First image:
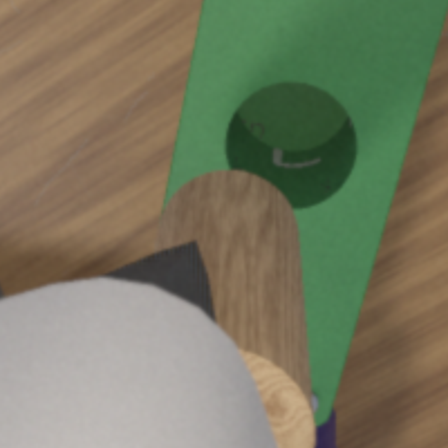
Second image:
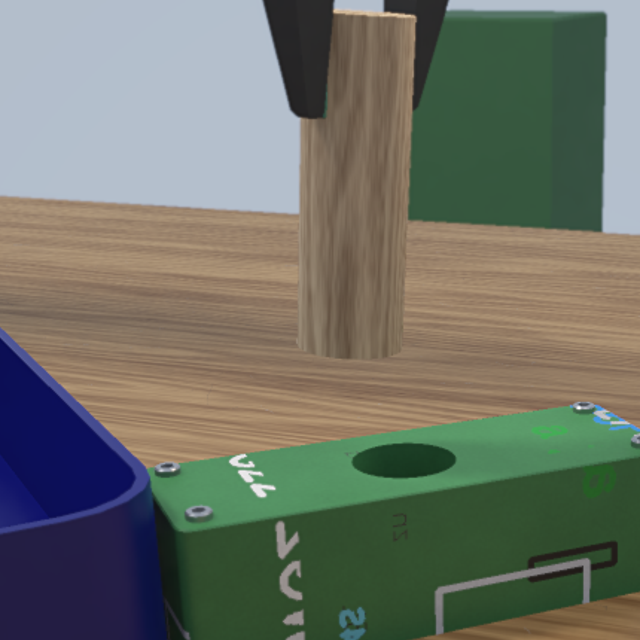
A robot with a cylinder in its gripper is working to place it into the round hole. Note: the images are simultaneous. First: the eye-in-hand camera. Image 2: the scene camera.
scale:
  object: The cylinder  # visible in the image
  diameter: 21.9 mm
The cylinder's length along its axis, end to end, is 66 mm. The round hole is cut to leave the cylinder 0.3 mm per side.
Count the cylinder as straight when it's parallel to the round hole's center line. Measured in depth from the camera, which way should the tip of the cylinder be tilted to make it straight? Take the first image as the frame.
Toward the camera
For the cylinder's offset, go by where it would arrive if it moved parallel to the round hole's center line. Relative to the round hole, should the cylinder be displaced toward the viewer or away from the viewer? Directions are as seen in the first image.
Toward the viewer
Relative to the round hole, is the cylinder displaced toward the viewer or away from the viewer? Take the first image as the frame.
Away from the viewer
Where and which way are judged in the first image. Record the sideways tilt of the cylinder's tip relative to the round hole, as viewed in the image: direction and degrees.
Left, 2°
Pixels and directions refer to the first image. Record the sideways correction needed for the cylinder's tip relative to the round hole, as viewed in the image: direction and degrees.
Right, 2°
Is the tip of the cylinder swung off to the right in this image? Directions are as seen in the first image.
No.
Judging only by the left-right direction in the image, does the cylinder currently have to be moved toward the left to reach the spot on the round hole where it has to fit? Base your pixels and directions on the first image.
No
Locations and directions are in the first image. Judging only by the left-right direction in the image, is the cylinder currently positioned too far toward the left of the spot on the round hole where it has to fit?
Yes
